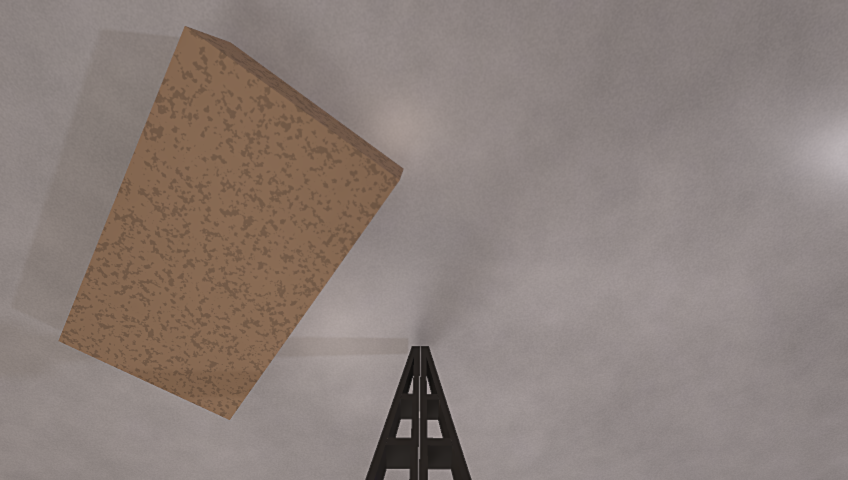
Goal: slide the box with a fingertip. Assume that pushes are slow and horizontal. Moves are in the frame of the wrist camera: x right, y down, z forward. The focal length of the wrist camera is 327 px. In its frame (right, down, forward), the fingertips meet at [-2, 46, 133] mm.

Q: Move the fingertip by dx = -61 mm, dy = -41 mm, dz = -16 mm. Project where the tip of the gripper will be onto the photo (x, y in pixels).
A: [248, 255]

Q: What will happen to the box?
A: It slides along with almost no turn.
